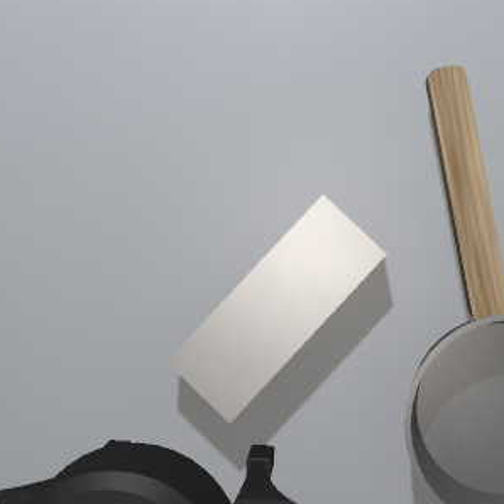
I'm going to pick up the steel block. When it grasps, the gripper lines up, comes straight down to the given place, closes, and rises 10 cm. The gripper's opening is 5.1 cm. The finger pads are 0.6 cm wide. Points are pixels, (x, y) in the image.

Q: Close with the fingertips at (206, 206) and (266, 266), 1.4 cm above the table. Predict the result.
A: A finger hits the steel block on the way in.
